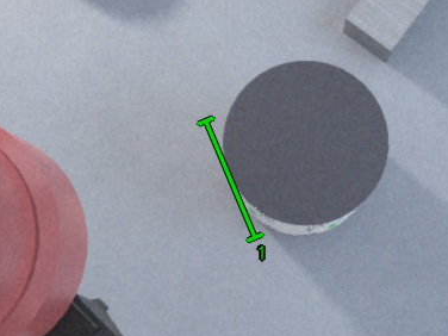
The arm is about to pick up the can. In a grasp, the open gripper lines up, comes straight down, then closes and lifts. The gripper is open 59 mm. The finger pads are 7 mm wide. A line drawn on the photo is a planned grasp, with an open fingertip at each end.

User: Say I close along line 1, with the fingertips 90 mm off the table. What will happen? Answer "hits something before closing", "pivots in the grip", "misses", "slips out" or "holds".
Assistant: slips out
